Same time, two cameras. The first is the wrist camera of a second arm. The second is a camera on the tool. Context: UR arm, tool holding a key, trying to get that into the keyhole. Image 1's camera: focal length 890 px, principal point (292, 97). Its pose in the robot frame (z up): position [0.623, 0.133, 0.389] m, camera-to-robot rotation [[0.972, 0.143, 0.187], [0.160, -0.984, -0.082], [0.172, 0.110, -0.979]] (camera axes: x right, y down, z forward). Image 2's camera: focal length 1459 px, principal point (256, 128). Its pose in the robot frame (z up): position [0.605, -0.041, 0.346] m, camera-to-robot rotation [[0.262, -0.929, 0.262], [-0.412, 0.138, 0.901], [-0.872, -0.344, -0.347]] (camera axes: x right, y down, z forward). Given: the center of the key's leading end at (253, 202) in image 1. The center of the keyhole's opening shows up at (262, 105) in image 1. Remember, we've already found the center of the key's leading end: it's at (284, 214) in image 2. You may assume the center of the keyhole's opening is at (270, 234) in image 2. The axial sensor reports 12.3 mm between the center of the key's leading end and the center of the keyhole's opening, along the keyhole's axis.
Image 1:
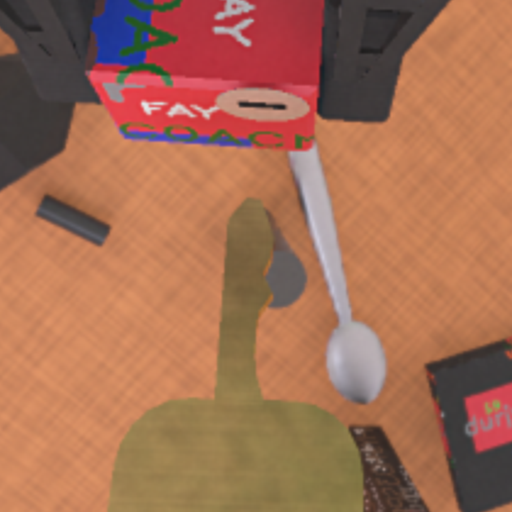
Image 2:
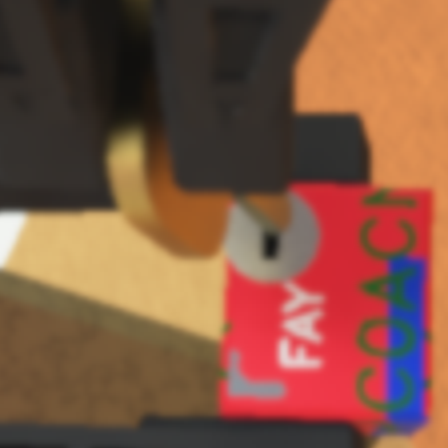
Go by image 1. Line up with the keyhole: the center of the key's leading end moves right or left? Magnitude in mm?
0 mm
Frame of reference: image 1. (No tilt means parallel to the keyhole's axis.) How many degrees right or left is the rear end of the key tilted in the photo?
2° right.
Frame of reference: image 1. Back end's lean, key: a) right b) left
a
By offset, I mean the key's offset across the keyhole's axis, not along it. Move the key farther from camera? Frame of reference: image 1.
No
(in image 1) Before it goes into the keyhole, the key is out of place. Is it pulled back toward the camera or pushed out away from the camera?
Pushed out
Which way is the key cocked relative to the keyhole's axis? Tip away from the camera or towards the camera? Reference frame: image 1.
away
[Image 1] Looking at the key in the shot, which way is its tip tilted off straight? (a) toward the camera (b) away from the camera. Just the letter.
b
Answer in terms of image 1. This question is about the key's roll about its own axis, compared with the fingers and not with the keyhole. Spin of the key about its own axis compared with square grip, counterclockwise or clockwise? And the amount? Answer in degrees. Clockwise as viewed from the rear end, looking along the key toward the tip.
0°
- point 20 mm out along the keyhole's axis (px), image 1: (248, 261)
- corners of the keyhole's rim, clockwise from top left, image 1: (237, 100), (286, 104), (286, 109), (238, 106)
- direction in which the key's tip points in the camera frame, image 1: [0.02, -0.81, 0.59]
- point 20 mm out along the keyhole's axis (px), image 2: (272, 198)
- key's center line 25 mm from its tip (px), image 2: (219, 149)
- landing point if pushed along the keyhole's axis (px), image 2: (282, 236)
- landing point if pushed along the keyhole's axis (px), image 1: (262, 109)
